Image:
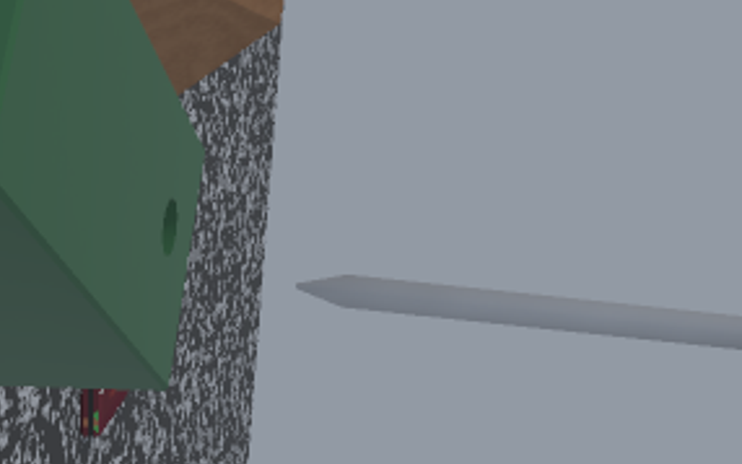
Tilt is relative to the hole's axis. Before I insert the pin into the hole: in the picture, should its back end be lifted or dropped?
Lifted

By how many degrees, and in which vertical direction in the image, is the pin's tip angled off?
3.5° up

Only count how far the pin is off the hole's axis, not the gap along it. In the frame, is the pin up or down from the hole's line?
It's down from the line in the frame.

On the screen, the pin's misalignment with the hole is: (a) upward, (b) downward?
(b) downward

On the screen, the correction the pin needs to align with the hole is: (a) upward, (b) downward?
(a) upward

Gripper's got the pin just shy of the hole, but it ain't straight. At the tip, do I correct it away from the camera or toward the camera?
Toward

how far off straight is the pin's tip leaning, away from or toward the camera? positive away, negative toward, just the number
+9.4°
